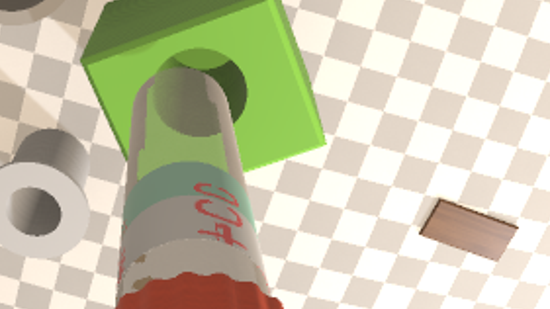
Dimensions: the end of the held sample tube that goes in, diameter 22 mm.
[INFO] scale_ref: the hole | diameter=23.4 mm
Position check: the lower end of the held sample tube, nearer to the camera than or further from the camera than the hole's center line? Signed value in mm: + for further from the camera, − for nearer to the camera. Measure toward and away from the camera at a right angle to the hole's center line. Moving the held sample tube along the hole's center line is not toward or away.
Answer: -1
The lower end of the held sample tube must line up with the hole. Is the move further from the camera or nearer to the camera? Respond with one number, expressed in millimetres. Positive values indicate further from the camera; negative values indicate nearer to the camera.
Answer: 1
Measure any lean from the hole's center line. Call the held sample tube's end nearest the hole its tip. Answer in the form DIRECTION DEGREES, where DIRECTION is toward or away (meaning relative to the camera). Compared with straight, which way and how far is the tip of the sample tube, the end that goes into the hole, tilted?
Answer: away 3
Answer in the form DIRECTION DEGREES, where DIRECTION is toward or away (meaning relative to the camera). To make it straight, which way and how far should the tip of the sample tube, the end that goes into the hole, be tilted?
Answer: toward 3
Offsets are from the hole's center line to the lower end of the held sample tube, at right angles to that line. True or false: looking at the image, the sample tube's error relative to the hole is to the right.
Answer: False
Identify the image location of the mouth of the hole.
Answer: x=199, y=93
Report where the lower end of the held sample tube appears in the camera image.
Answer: x=180, y=111
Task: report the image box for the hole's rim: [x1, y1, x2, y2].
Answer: [151, 48, 247, 136]
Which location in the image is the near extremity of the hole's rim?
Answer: x=203, y=48
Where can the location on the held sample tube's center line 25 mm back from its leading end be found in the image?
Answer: x=183, y=155
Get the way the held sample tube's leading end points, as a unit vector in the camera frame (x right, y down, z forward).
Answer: [-0.03, -0.25, 0.97]
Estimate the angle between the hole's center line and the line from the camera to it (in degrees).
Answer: 22
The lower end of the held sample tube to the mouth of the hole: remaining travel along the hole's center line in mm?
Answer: 14 mm
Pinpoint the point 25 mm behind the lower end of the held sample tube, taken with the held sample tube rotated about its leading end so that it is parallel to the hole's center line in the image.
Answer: x=174, y=161
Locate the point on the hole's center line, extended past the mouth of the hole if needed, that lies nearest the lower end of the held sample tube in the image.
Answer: x=197, y=116
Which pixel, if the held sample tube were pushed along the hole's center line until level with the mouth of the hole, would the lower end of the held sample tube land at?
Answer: x=183, y=89
